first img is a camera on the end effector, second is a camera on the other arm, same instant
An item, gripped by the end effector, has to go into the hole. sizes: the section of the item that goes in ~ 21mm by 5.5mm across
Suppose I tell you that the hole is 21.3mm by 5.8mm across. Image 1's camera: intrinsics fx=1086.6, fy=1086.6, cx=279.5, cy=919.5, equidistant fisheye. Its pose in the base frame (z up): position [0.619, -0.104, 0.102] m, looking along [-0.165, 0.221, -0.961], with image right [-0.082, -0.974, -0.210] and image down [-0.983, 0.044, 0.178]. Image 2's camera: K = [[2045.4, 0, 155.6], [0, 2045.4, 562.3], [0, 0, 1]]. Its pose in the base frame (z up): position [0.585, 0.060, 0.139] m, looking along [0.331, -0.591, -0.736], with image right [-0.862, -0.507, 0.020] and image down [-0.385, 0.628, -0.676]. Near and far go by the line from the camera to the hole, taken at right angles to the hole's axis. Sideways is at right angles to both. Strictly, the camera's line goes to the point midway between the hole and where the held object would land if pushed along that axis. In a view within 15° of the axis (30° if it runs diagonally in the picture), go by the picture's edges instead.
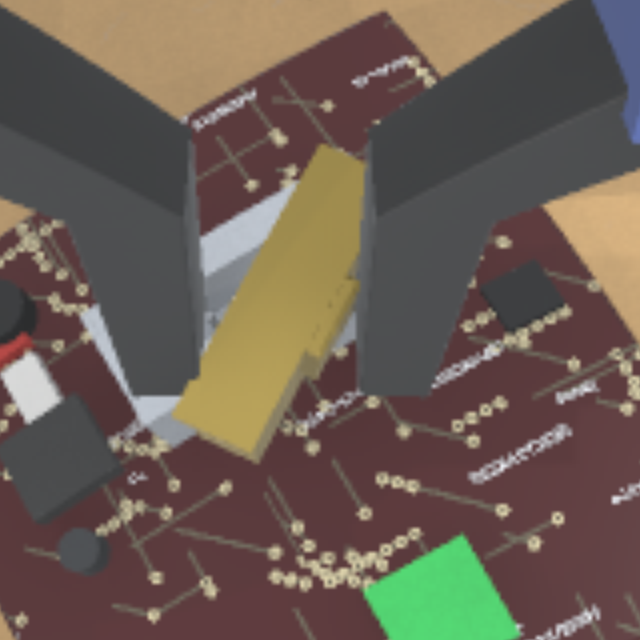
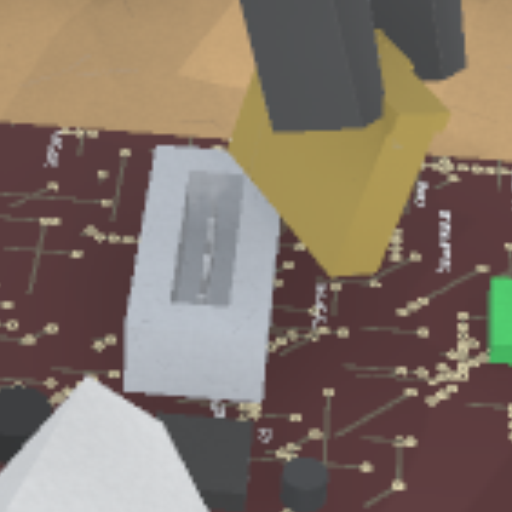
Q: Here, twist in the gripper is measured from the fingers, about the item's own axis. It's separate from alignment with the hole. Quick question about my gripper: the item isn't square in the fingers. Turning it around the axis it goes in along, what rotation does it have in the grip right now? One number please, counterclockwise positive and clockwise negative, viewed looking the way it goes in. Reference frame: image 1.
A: -27°

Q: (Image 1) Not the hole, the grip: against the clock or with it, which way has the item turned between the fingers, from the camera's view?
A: with

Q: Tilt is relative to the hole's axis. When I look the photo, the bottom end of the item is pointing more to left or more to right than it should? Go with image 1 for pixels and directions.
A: left

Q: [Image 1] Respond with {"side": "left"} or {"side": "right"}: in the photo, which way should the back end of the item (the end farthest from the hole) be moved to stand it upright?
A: {"side": "left"}

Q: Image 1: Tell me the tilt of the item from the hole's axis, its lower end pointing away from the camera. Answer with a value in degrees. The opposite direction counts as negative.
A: 14

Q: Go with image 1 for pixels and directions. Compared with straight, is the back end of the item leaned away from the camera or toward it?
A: Toward the camera

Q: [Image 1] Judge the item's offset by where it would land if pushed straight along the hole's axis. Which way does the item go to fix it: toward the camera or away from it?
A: Away from the camera, 9 mm.

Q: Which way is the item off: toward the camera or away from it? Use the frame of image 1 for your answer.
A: Toward the camera, 9 mm.

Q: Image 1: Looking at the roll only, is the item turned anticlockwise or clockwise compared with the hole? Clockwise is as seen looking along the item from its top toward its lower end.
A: anticlockwise

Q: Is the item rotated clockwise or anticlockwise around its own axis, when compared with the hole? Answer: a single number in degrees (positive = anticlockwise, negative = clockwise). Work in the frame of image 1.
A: 33

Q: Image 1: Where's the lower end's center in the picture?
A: (285, 343)

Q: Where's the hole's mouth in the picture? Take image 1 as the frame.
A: (246, 284)

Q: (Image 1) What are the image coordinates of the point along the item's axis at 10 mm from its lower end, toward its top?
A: (285, 319)

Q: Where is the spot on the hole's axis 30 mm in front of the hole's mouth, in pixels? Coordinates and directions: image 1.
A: (136, 124)

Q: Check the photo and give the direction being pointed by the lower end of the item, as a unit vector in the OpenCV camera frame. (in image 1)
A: [0.00, -0.33, 0.94]

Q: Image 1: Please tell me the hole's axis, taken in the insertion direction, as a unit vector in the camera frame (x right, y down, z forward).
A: [0.21, -0.18, 0.96]

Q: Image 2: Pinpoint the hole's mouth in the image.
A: (208, 236)

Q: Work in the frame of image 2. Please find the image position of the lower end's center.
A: (299, 212)

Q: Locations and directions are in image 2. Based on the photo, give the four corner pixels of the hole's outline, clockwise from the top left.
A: (189, 170), (245, 174), (229, 307), (169, 302)

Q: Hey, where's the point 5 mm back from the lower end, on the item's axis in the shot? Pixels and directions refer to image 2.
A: (315, 170)

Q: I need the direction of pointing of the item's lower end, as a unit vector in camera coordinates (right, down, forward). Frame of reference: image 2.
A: [-0.26, 0.71, 0.65]

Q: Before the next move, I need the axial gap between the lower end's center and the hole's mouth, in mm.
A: 4

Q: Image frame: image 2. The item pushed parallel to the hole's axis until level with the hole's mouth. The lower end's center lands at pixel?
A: (296, 243)

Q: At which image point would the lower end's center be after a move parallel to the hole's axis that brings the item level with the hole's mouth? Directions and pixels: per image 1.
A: (294, 357)

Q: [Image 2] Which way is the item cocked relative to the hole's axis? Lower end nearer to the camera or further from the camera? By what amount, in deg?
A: 6° nearer

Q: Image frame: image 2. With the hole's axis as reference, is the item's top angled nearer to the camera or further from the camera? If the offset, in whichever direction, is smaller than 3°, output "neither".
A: further
